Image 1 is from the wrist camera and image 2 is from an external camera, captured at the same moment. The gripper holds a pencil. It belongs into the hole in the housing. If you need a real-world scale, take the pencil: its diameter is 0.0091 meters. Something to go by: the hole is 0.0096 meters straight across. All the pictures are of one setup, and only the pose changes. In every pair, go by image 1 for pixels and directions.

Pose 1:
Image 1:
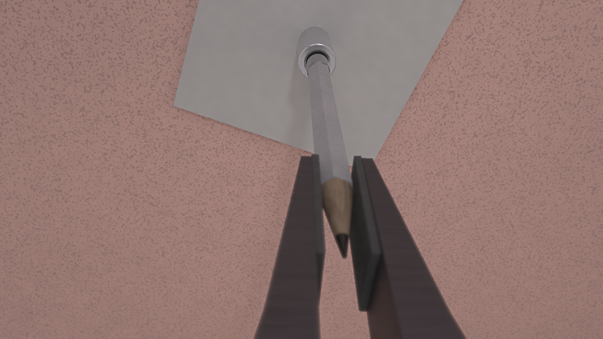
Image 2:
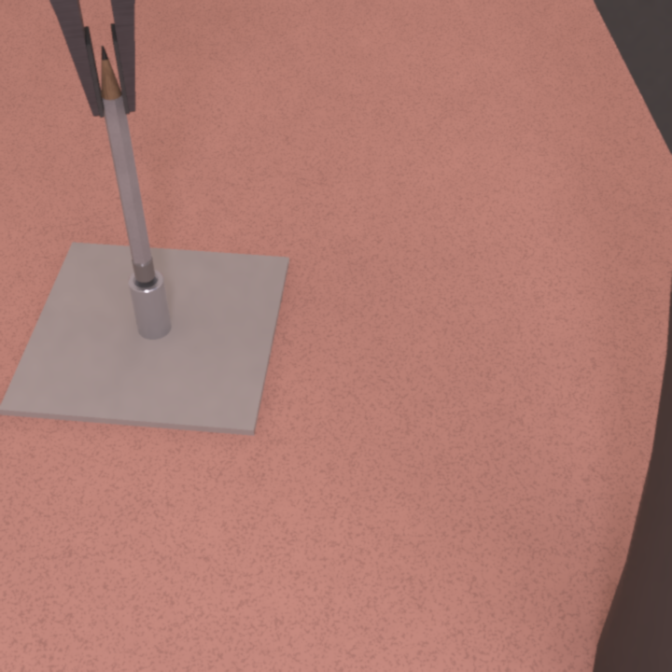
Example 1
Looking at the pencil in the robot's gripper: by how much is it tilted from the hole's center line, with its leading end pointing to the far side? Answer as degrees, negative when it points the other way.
0
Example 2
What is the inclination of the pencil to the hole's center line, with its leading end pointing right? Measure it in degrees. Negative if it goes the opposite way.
0
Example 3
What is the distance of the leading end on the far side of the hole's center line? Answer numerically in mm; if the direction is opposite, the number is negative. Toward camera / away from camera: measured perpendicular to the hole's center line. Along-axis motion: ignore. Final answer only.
0
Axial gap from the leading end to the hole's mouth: 1 mm

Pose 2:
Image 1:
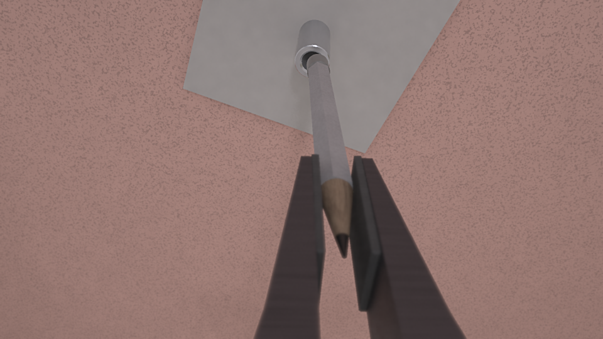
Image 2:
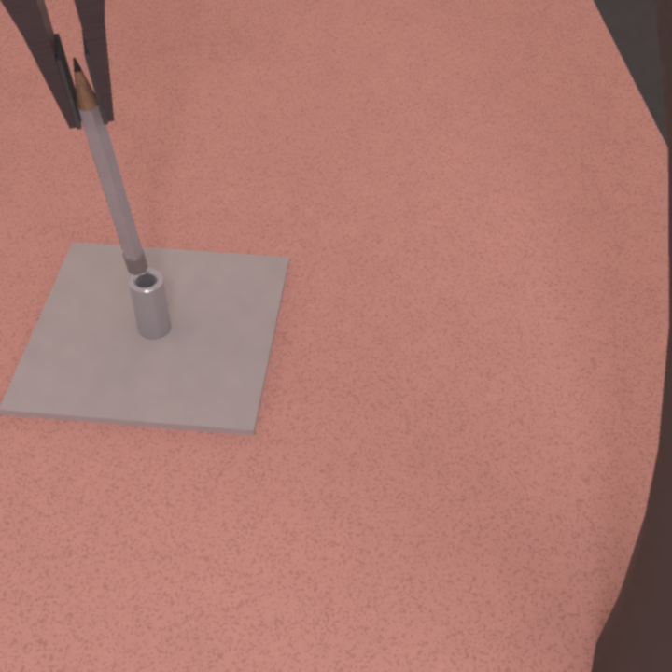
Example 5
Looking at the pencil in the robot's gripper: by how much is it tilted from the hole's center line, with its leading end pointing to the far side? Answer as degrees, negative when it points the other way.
8
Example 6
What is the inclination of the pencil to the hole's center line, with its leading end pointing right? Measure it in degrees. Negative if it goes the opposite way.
-4
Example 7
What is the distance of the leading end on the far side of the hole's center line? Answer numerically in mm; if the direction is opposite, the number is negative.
-5
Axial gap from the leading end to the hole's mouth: 11 mm

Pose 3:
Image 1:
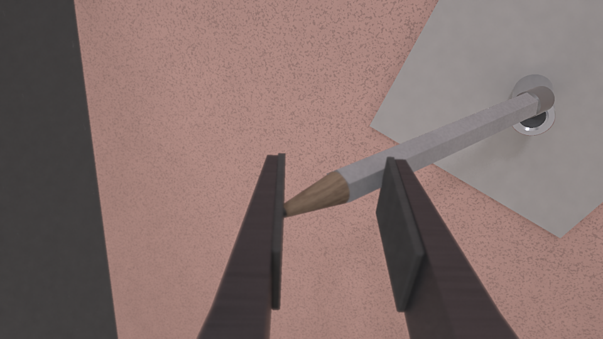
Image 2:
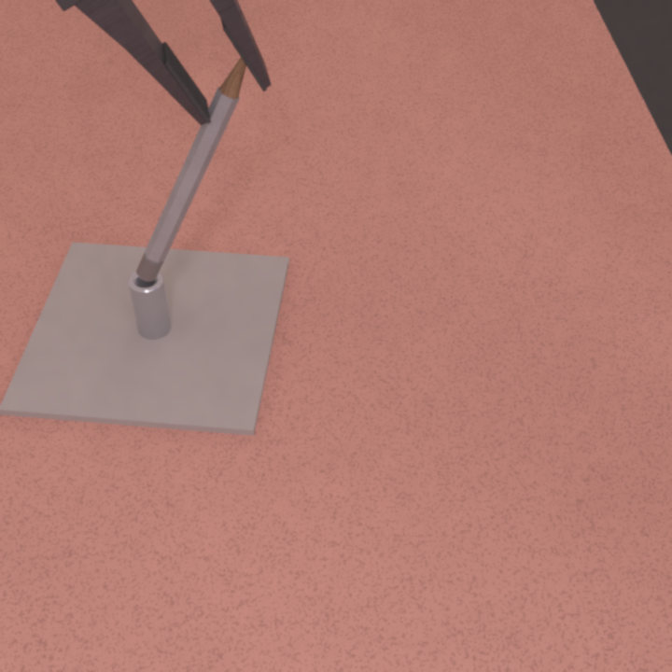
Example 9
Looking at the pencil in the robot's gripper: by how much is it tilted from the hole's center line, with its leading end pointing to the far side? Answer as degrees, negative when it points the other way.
8
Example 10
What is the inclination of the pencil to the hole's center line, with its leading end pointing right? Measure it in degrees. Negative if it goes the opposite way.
26
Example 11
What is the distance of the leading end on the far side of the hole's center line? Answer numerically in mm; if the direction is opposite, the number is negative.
-12
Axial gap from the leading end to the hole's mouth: 13 mm

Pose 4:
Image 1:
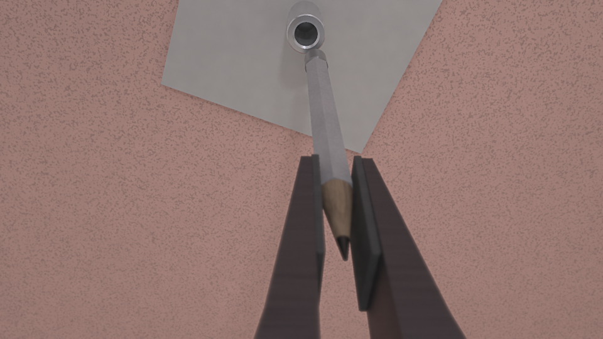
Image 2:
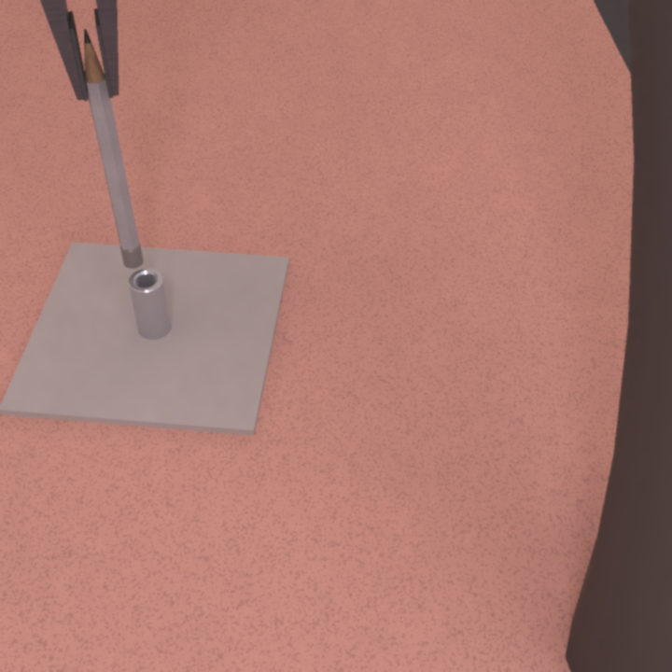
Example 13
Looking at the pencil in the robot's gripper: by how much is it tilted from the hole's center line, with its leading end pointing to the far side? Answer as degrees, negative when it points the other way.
-1
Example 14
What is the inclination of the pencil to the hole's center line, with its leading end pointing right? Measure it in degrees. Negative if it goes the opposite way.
0
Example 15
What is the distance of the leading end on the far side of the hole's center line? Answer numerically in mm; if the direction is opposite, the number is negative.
10
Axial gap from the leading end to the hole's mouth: 3 mm

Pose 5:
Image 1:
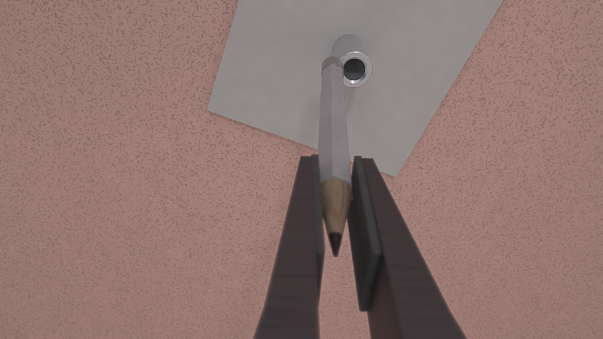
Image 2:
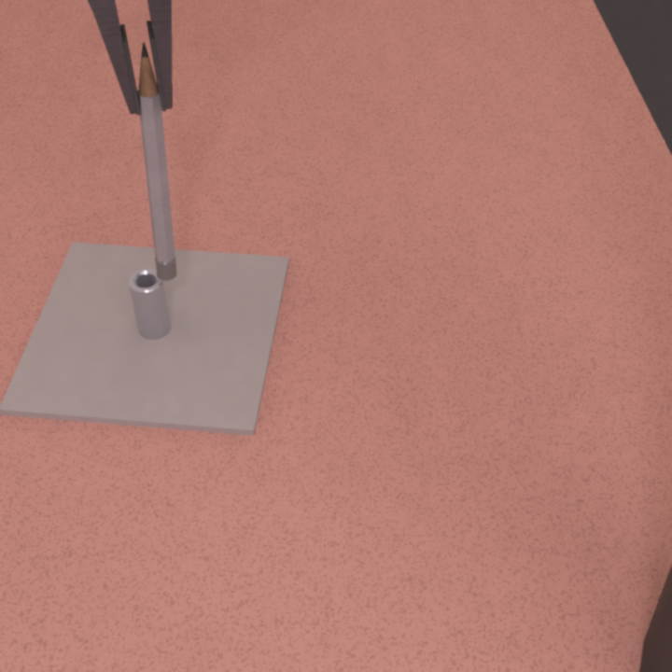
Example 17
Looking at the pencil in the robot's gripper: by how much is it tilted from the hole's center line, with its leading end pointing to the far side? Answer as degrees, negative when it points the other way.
1
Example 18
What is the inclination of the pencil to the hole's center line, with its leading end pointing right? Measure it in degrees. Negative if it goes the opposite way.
2
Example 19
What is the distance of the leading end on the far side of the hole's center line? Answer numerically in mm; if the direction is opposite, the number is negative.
-5
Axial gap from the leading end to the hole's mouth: 2 mm
